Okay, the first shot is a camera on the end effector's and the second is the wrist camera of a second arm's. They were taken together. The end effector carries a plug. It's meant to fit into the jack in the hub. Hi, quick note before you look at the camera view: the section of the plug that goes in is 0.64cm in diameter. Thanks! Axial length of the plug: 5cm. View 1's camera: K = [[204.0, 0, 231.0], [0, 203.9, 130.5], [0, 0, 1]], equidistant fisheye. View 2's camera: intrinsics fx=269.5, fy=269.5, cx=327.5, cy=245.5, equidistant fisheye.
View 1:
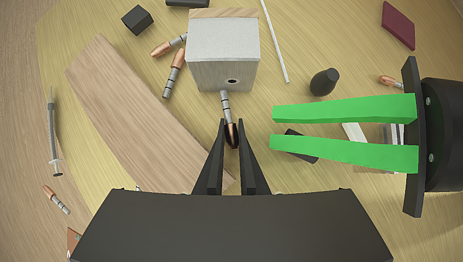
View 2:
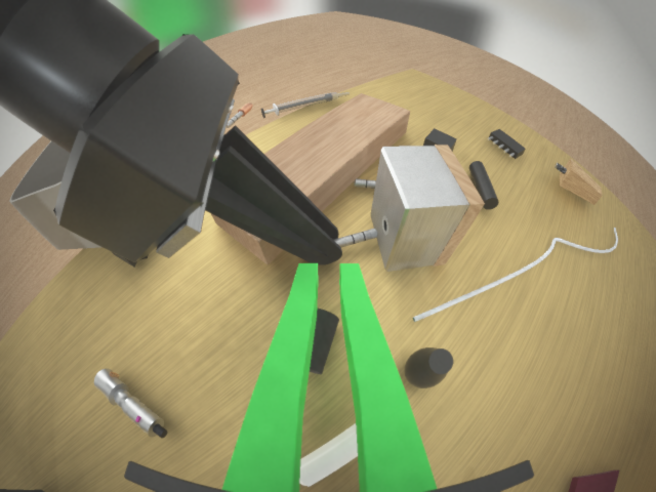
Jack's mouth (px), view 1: (232, 81)
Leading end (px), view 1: (222, 90)
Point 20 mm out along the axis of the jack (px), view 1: (232, 106)
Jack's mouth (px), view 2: (385, 225)
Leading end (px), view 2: (376, 232)
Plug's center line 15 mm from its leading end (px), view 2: (355, 238)
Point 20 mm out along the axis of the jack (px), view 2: (351, 228)
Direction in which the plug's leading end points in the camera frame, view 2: [0.95, -0.27, 0.16]
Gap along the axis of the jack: 0.0012 m
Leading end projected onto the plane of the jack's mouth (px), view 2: (378, 232)
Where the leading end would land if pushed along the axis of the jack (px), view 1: (222, 89)
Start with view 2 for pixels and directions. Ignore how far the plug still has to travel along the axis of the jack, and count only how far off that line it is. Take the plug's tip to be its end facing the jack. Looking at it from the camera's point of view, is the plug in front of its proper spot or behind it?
behind
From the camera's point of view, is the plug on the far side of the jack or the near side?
The far side
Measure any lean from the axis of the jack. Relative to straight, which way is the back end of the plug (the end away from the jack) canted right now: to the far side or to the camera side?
Camera side
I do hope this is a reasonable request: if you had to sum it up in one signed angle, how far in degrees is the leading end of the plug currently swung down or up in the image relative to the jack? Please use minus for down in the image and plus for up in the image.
+9.1°
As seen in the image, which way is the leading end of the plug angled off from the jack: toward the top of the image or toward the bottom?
top
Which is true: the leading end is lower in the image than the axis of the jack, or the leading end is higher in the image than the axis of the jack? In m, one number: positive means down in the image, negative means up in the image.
0.0038
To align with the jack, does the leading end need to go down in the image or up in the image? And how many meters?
0.0038 m up
